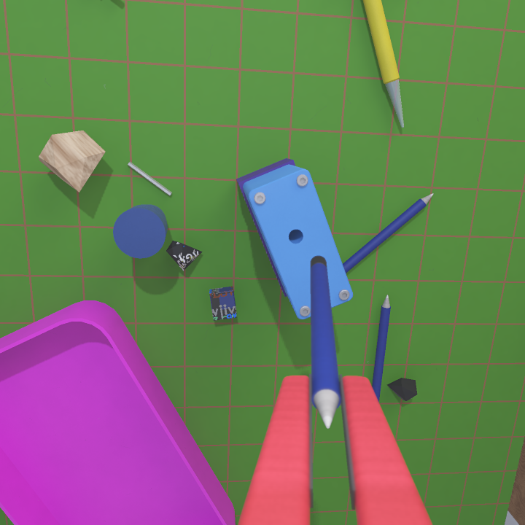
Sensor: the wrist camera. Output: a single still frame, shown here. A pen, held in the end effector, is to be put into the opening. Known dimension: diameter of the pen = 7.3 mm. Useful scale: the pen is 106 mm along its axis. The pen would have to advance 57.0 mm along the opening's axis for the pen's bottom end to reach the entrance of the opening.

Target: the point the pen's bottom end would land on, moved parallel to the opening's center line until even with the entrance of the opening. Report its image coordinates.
[295, 236]

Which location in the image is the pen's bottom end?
[318, 262]

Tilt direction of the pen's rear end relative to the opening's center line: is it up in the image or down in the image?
down

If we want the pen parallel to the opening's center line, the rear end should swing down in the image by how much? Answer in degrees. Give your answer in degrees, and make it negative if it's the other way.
-5.8

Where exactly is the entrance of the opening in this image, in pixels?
[295, 236]

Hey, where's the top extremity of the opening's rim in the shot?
[296, 229]

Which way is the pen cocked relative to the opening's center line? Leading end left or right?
right

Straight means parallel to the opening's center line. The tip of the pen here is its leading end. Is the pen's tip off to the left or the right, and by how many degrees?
The right, 11.3°

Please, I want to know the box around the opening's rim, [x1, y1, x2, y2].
[288, 229, 303, 243]

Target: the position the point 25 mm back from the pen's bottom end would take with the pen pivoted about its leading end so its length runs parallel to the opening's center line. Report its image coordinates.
[332, 278]

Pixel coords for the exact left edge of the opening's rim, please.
[288, 236]

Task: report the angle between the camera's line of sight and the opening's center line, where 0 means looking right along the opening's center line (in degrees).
15.5

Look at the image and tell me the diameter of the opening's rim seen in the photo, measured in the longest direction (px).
15

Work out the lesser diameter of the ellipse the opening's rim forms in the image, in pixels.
14
